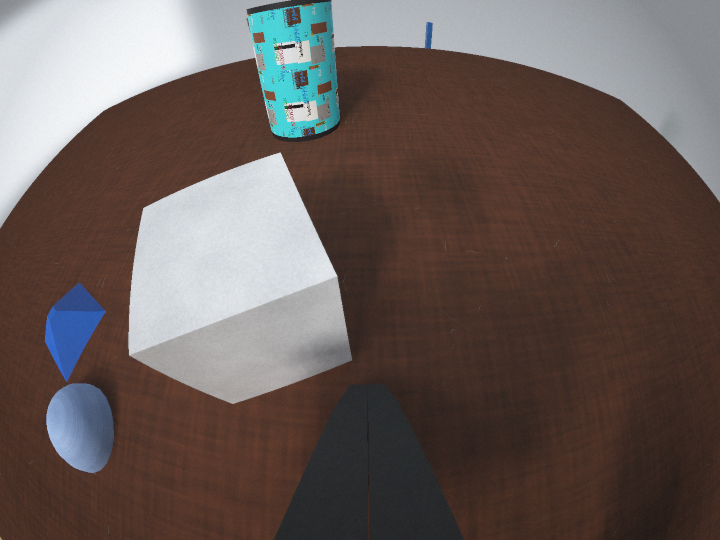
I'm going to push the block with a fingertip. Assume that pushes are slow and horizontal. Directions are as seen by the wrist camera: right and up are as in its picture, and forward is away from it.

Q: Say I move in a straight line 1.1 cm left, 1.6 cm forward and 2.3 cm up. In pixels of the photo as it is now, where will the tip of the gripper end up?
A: [341, 330]

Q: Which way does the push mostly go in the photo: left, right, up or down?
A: up

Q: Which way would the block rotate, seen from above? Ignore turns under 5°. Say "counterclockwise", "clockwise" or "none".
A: counterclockwise

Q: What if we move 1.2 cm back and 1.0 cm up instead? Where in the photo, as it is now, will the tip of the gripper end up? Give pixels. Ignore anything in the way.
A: [368, 382]

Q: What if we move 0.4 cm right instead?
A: [378, 392]

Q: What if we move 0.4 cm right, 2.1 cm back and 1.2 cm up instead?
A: [381, 386]

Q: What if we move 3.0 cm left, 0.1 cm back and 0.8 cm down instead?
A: [294, 408]

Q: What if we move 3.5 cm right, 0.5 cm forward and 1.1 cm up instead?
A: [450, 358]
